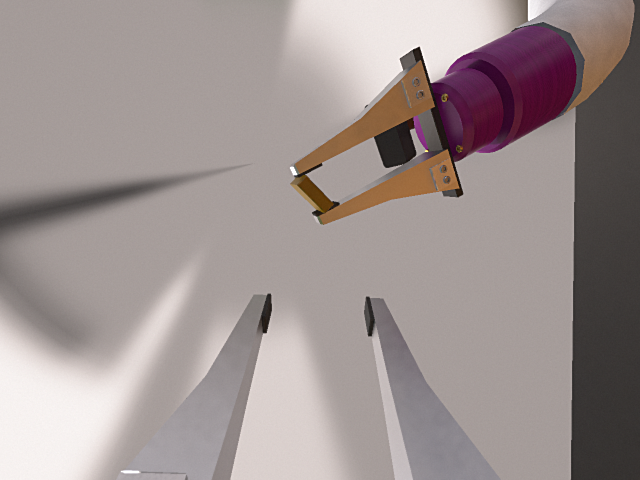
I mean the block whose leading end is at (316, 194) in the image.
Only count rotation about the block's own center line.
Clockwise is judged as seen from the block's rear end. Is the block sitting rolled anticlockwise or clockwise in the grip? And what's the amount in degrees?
Clockwise, 20°
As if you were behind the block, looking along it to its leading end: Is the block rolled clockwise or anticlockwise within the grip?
Clockwise
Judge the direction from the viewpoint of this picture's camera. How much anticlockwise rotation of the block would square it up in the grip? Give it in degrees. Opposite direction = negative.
-20
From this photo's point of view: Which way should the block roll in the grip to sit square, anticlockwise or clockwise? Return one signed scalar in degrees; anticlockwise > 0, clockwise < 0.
-20
